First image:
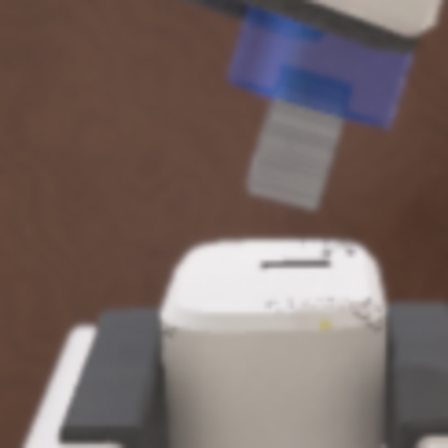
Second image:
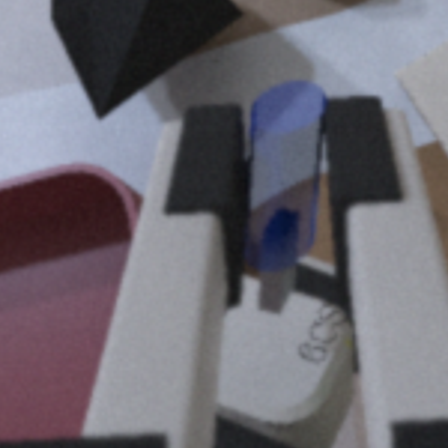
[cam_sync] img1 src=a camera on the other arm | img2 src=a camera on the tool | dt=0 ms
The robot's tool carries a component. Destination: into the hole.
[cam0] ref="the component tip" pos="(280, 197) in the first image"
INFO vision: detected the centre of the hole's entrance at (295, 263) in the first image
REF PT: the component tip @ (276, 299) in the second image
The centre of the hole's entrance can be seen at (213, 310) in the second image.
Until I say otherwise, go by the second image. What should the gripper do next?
Swing the component's rear end 9° left and 16° closer to the camera, pivoting on its tip. Twist it 8° clockwise, as seen from its rear end. Move the component 10 mm left and 7 mm farther from the camera. Then slide it straight in.

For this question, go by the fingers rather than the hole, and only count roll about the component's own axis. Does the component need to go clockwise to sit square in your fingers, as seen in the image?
No

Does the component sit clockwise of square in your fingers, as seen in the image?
Yes

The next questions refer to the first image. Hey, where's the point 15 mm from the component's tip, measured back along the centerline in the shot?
(323, 55)

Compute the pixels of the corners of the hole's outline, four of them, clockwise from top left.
(263, 261), (327, 259), (328, 266), (262, 268)

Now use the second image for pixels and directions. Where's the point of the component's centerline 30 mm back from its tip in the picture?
(289, 110)

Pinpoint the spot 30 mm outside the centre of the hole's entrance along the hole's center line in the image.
(190, 172)

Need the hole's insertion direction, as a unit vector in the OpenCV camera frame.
[0.07, 0.75, 0.66]

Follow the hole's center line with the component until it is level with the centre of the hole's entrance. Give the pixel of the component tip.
(280, 340)

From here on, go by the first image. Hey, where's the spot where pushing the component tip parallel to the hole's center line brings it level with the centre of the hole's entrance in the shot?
(283, 290)

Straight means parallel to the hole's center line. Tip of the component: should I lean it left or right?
Right.

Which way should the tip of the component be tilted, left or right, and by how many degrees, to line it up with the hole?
Right, 18 degrees
